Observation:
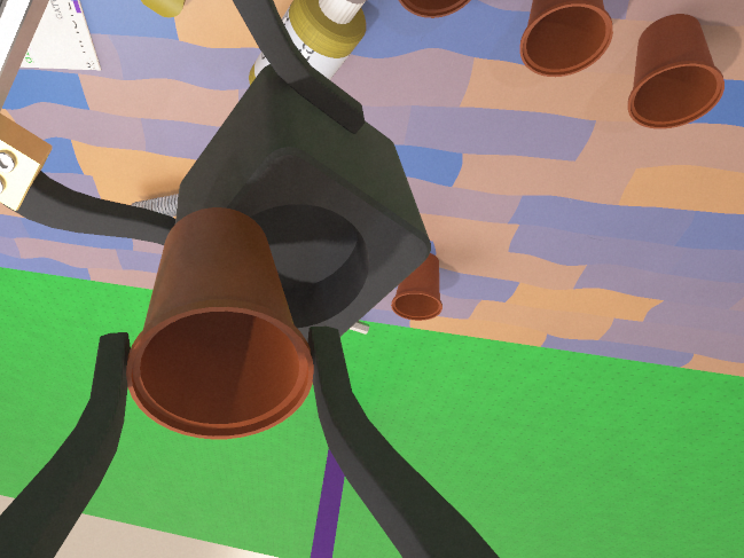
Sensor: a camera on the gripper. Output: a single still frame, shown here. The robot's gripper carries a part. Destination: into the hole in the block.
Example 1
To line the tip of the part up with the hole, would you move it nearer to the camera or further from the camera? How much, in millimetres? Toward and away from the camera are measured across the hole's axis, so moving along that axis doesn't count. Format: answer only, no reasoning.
Further, 6.5 mm
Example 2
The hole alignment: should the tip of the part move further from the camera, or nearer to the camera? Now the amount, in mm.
Further, 6.5 mm
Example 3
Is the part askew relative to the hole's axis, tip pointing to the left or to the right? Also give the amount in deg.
Left, 2 deg
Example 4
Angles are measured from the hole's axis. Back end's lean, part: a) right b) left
a
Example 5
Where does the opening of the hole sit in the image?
(291,271)
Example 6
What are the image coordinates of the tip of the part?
(216,253)
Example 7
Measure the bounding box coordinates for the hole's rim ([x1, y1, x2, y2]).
[215, 204, 368, 328]
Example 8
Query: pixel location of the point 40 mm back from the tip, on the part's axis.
(219,375)
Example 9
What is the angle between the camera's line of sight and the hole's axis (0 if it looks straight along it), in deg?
36 deg
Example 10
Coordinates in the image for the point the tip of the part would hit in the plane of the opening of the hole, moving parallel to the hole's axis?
(216,252)
